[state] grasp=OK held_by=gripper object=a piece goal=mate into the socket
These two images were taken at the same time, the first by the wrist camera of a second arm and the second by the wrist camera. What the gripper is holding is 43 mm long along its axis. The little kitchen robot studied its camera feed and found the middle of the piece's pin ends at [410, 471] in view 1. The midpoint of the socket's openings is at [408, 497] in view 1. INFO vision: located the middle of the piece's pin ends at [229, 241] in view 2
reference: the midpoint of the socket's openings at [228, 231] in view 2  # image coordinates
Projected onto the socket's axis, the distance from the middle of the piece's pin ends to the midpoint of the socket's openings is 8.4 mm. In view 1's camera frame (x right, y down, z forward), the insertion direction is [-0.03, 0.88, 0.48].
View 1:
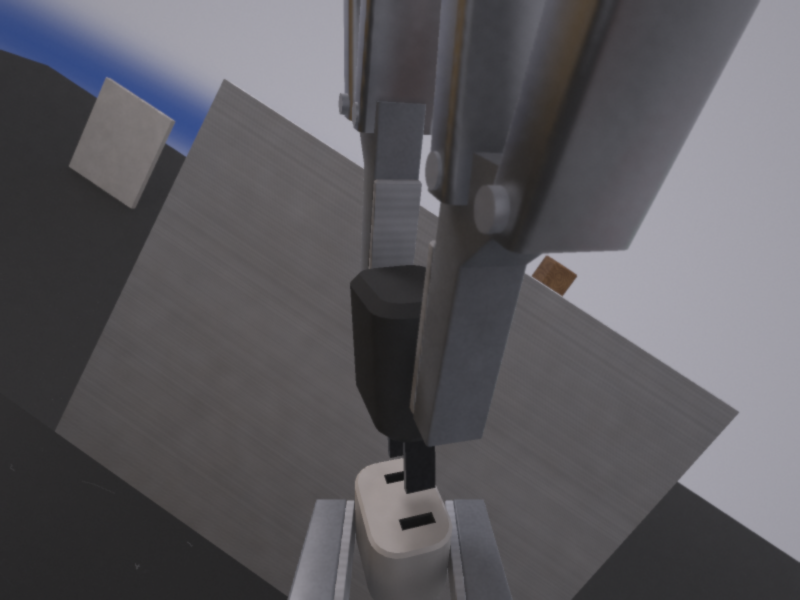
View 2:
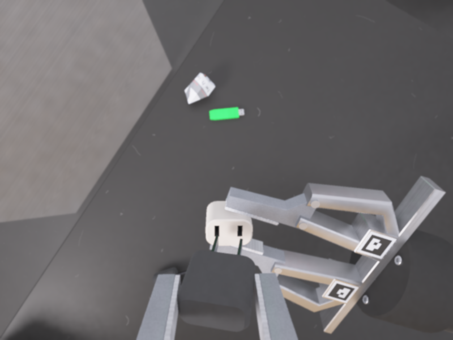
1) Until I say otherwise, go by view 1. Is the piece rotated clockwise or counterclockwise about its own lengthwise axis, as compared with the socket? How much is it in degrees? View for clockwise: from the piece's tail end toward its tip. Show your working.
Across its tip, its midline runs from [396, 474] to [424, 468]
Matched to the socket, that would run from [396, 474] to [424, 468]
So it's rolled about 0°
Final answer: 0°

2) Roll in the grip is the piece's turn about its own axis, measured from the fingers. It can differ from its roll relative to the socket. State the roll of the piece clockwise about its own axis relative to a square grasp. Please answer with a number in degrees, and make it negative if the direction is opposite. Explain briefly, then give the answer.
Across its tip, its midline runs from [396, 474] to [424, 468]
Square in the fingers, that would run from [396, 474] to [424, 468]
So it's rolled about 0°
Final answer: 0

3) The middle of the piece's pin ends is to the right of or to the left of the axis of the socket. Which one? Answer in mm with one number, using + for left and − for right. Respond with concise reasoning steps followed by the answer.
Tip at [410, 471], socket at [408, 497]
Gap along the axis ≈ 8.4 mm
Pushed straight in, it lands at [409, 498]
Its miss has a component of 0.6 px right
Scale that way ≈ 4.41 px/mm
Offset = 0.6 / 4.41 = 0.1 mm
Final answer: -0.1

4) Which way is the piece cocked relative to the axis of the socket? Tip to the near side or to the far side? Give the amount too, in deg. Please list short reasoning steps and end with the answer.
If it were straight, the piece would be seen about 43° from end-on
It's seen about 53° from end-on
Its tail end leans 53 - 43 = 10° to the far side, so its tip points to the near side
Final answer: near side, 10°

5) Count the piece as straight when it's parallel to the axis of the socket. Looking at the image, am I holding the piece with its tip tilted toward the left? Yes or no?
No

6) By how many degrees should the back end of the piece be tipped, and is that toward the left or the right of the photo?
4°, toward the right.

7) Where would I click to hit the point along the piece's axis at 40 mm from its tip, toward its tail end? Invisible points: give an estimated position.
[406, 297]

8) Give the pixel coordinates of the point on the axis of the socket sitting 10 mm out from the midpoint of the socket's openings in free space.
[410, 465]

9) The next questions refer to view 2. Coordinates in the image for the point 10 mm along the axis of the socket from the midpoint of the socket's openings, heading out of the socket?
[229, 243]

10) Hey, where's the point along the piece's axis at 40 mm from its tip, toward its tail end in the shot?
[213, 308]

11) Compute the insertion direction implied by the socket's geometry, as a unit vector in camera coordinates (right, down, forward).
[-0.03, -0.46, 0.89]

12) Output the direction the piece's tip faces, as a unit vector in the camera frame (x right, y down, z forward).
[0.17, -0.45, 0.88]

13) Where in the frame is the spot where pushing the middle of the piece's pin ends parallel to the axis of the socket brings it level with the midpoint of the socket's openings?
[228, 230]

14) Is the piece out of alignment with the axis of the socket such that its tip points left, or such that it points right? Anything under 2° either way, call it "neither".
right

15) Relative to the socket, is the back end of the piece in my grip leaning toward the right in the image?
No
